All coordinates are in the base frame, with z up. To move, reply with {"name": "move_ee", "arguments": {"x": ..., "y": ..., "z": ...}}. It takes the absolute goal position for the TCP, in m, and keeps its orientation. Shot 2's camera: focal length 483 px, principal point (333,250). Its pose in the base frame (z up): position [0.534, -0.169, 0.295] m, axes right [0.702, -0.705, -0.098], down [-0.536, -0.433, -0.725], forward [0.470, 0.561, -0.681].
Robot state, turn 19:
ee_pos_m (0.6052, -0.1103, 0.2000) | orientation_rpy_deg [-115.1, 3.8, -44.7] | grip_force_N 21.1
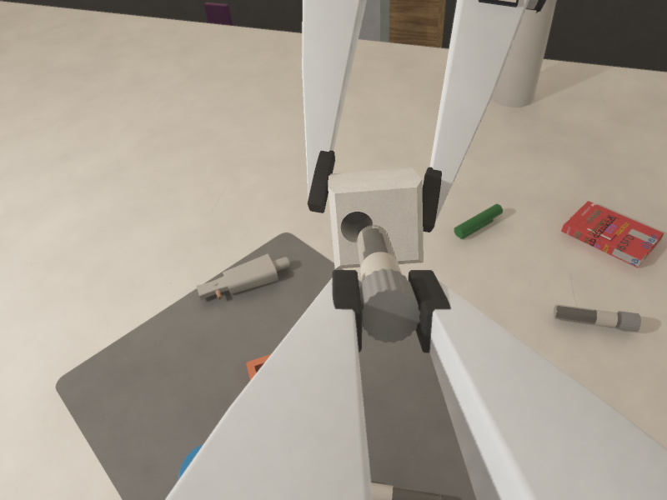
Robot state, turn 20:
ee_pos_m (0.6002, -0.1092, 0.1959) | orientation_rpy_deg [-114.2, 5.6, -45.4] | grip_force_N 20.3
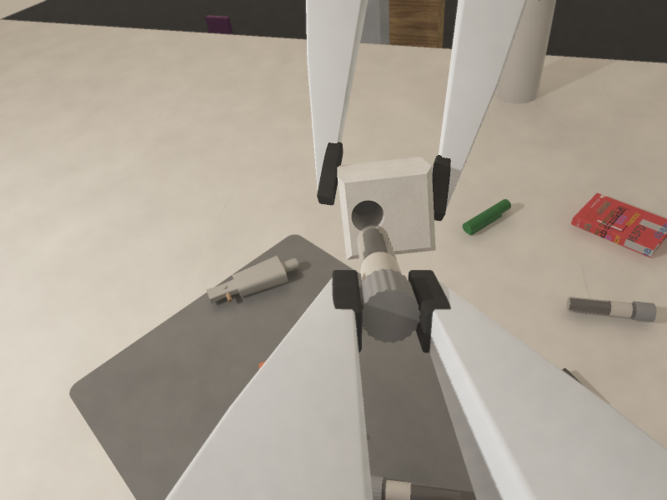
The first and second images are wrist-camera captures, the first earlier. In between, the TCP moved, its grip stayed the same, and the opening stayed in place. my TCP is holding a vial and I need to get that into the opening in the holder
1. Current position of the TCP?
(0.6002, -0.1092, 0.1959)
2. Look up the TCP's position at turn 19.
(0.6052, -0.1103, 0.2000)
